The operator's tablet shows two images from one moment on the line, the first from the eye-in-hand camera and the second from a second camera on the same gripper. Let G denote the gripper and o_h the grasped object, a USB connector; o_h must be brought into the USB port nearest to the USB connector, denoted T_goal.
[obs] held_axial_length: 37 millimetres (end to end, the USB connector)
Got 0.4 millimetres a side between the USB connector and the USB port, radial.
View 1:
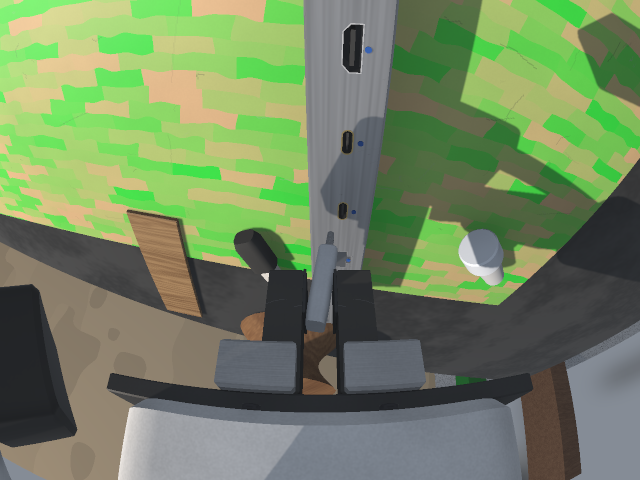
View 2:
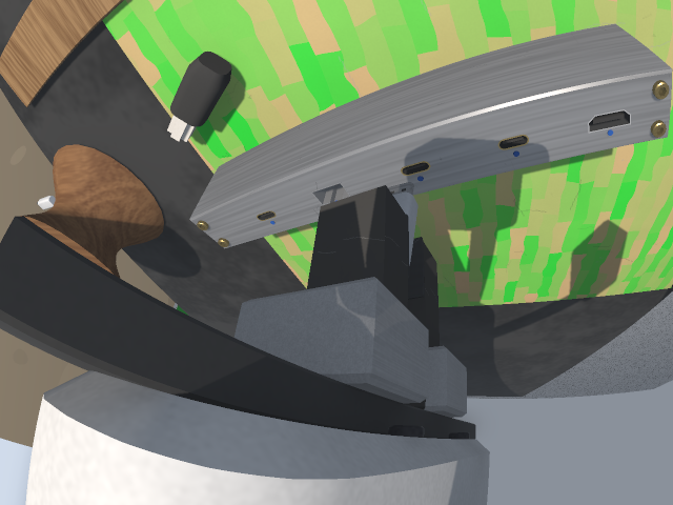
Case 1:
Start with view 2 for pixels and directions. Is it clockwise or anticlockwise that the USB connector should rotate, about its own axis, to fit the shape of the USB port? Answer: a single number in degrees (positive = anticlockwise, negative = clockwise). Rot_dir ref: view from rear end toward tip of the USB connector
0

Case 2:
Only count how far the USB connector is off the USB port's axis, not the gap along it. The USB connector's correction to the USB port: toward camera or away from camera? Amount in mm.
Away from camera, 3 mm.

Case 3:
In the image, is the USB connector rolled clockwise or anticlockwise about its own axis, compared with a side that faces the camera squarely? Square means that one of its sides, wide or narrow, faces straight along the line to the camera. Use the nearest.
anticlockwise
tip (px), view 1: x=330, y=237
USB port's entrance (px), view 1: x=342, y=211
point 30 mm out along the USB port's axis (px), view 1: x=340, y=273
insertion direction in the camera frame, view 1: [0.07, -0.77, 0.64]
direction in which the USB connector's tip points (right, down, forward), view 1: [0.16, -0.79, 0.60]
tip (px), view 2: x=400, y=187
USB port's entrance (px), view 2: x=415, y=168
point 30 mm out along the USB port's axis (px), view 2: x=413, y=243
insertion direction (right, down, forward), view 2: [0.17, -0.82, 0.55]
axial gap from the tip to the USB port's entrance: 12 mm
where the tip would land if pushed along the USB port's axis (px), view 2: x=402, y=161
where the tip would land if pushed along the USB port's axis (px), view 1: x=332, y=215

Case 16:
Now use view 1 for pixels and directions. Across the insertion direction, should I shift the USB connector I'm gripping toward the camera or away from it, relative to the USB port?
I should shift it toward the camera.

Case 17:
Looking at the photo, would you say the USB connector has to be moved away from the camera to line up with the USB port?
No

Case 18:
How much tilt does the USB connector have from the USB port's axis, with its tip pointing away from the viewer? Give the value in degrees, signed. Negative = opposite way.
-3

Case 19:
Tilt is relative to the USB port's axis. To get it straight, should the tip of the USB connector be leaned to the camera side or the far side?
Lean it 3° to the far side.
